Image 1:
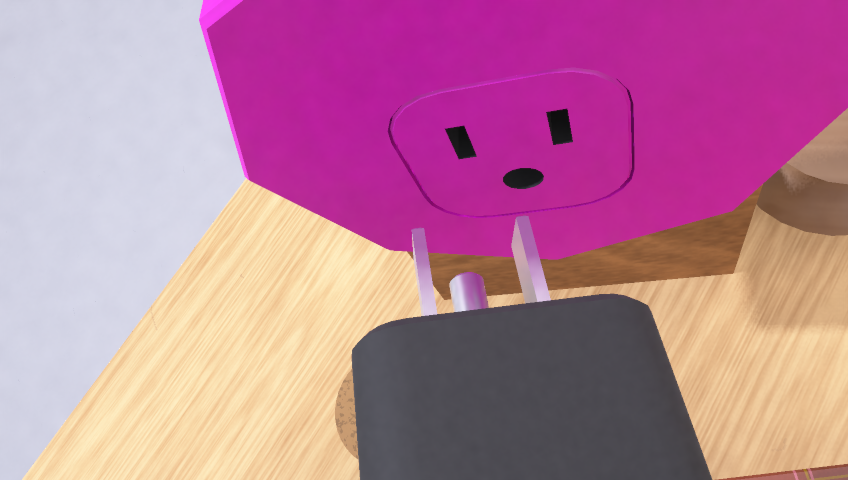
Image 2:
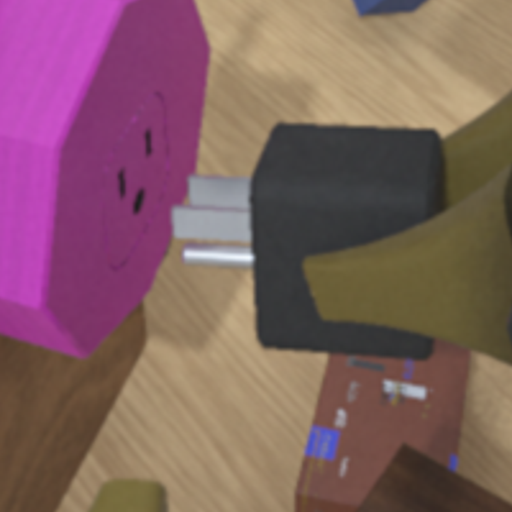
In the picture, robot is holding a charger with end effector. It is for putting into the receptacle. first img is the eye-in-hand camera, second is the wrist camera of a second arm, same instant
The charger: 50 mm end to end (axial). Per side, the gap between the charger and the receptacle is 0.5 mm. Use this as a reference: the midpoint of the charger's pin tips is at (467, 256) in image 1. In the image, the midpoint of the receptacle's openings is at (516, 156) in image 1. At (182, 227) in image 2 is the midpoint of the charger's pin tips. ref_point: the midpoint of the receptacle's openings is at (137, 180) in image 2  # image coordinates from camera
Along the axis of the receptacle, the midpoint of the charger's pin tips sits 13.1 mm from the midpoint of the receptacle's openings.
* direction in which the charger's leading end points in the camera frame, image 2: [-0.98, -0.03, 0.18]
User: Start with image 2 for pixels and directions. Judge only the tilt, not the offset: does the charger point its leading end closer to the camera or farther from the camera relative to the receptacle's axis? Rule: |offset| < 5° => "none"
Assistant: none
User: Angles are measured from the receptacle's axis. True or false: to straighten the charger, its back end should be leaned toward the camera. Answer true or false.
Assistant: true
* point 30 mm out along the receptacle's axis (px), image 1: (528, 378)
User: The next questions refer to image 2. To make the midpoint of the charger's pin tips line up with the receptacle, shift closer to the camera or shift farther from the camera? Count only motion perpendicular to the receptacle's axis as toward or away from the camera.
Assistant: farther
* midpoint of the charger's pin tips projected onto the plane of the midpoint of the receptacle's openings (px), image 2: (122, 211)
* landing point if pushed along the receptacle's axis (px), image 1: (465, 171)
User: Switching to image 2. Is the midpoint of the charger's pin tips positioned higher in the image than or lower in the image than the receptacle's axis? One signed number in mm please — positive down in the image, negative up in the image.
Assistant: 7
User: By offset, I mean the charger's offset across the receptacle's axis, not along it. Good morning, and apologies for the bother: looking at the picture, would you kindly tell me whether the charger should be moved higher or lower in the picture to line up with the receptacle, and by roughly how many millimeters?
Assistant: Higher, by 7 mm
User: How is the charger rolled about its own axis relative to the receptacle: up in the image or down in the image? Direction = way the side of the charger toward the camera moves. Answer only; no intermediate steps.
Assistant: up
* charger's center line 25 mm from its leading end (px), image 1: (504, 447)
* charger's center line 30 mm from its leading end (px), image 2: (332, 236)
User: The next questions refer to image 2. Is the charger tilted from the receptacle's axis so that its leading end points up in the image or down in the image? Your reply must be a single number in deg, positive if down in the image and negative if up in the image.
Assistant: 11
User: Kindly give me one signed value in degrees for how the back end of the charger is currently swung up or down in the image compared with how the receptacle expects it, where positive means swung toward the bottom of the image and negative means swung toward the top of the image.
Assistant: -11°
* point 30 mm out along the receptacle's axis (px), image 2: (275, 216)
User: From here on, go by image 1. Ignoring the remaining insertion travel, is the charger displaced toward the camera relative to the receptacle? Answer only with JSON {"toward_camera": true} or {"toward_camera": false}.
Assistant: {"toward_camera": false}
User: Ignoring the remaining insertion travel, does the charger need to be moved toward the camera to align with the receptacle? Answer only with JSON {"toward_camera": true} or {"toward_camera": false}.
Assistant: {"toward_camera": true}
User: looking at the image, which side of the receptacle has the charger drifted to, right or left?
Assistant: left
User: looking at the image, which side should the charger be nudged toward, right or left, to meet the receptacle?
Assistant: right
